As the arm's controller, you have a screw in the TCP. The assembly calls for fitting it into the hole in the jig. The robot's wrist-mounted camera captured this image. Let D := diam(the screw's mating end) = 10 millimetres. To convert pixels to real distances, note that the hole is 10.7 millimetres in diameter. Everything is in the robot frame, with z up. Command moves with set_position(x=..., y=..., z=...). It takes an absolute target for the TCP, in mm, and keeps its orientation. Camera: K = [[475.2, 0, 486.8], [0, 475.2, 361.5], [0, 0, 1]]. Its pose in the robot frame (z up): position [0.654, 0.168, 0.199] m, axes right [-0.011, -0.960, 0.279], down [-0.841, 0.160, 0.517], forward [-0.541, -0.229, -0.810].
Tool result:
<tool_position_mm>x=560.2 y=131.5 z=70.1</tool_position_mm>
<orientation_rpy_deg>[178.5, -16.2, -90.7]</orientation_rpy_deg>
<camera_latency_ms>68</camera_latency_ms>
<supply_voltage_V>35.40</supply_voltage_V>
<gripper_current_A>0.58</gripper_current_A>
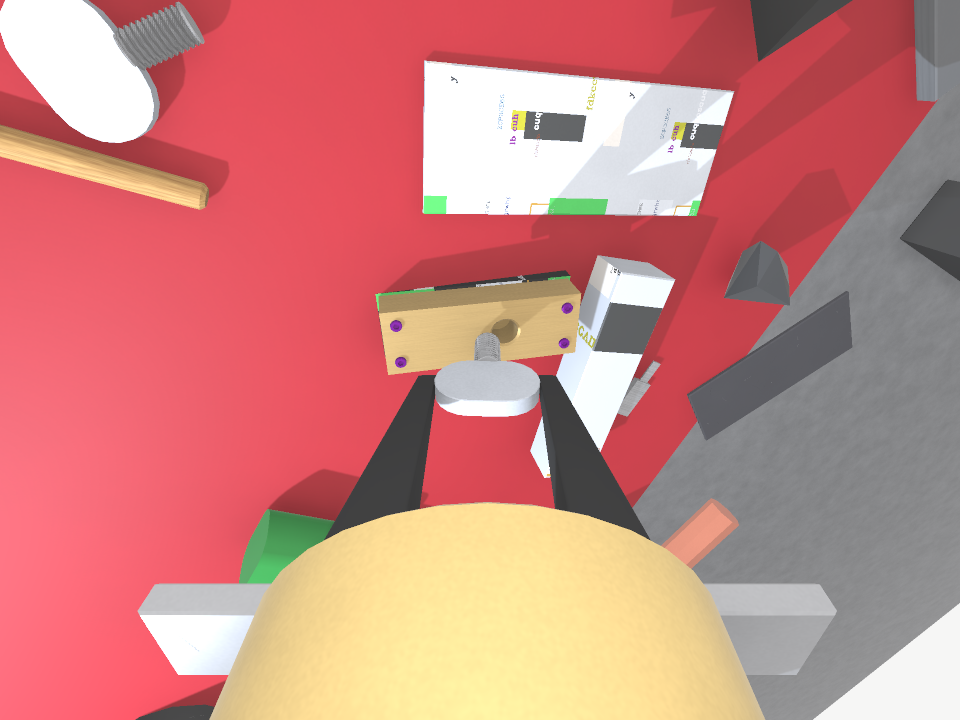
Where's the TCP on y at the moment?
131.5
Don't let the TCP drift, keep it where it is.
set_position(x=560.2, y=131.5, z=70.1)
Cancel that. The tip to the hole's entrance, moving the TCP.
set_position(x=562.3, y=123.4, z=67.8)
